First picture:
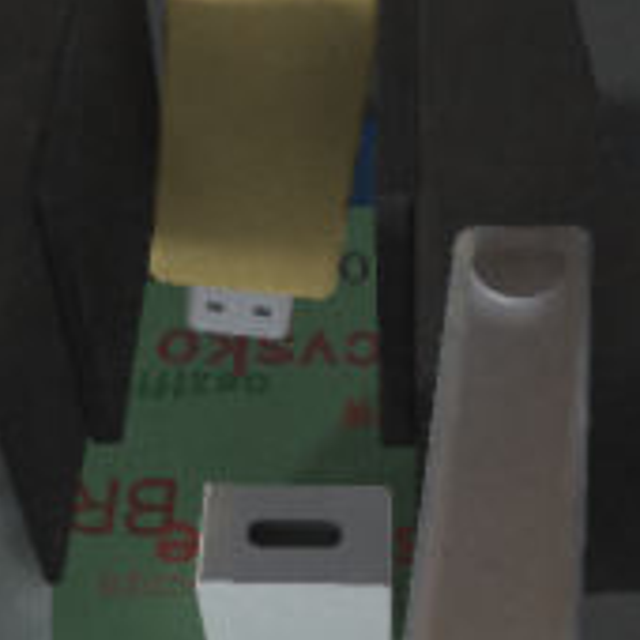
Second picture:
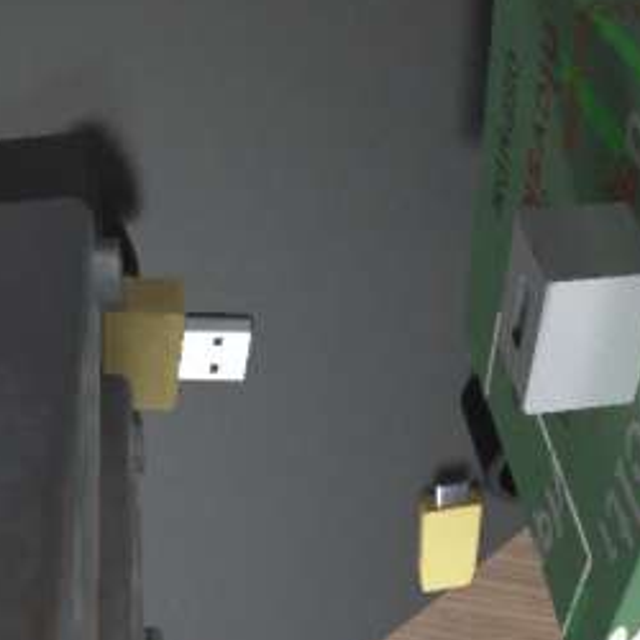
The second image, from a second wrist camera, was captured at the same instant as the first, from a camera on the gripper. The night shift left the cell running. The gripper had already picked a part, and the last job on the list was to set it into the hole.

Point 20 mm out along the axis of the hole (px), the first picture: [280, 403]
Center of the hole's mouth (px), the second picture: [520, 313]
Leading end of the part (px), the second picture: [247, 348]
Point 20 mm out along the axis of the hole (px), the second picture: [326, 331]
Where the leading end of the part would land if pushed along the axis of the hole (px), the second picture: [511, 324]
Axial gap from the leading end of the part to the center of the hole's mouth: 27.7 mm

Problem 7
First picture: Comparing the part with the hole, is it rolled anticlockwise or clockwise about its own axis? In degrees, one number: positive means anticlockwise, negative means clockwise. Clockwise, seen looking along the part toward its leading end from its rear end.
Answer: 0
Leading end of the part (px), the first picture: [237, 324]
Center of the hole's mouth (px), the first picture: [294, 533]
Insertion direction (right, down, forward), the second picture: [0.99, -0.09, -0.07]
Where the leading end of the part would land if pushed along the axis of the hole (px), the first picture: [262, 515]
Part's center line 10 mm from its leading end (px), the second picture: [149, 345]

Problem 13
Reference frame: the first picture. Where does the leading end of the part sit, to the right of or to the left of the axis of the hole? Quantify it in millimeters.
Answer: 2.7 mm left

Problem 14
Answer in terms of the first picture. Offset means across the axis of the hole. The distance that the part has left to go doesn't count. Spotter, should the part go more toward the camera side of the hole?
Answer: Yes

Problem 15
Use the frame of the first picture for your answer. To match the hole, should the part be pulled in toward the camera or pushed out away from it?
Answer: Pulled in

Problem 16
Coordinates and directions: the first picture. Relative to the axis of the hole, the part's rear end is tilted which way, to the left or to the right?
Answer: Right

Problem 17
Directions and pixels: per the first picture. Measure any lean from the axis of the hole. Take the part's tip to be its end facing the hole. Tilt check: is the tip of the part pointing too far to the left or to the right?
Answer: left

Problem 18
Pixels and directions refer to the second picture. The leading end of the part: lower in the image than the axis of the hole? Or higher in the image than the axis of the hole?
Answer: Lower
